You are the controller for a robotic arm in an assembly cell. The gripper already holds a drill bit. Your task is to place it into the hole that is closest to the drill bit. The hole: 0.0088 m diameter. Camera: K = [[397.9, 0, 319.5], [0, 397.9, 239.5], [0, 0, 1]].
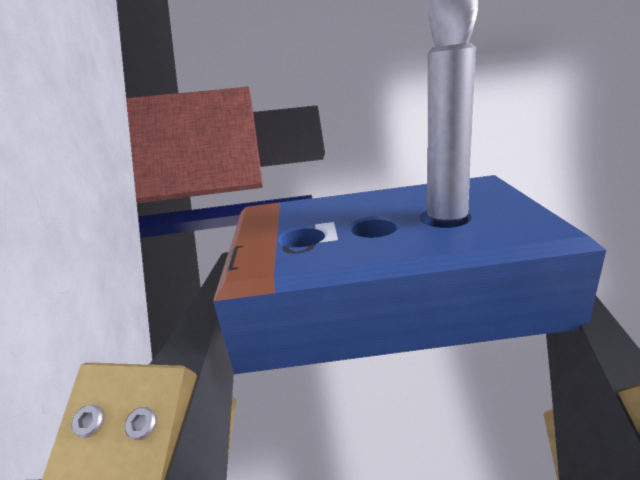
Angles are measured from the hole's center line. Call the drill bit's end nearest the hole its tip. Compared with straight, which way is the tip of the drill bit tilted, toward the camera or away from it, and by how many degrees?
Toward the camera, 3°
